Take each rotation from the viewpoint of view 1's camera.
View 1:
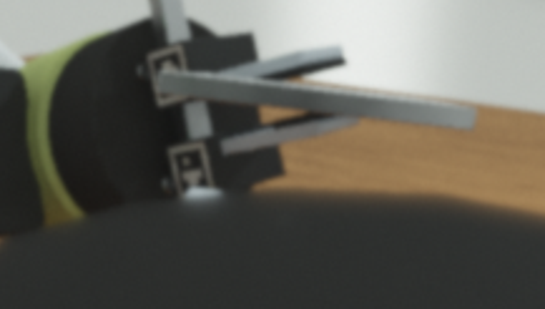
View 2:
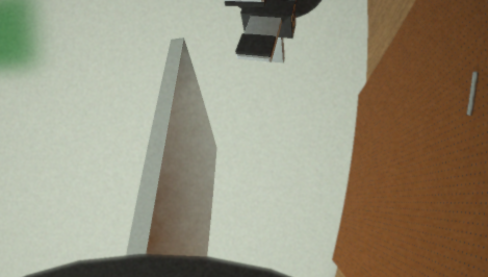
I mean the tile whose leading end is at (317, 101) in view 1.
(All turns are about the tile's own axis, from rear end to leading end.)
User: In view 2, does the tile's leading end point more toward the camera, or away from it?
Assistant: away

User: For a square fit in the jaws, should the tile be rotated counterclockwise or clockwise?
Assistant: counterclockwise

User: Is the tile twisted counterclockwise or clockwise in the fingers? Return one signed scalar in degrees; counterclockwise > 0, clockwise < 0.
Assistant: -20

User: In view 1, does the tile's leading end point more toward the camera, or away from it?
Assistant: toward
